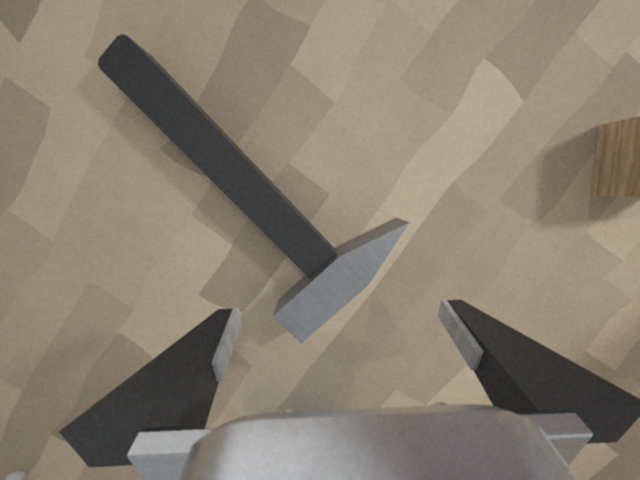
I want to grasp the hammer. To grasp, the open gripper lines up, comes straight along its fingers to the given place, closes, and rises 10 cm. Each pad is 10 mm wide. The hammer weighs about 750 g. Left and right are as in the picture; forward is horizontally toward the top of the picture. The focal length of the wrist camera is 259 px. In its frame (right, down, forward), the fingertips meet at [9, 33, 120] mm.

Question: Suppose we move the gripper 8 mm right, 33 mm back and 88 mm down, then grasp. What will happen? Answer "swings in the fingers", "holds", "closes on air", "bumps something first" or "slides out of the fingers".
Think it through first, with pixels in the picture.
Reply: Open fingertips: [283, 300] and [394, 296]
Their height above the table: 8 mm
Way in: a finger hits the hammer at [279, 323].
Answer: bumps something first
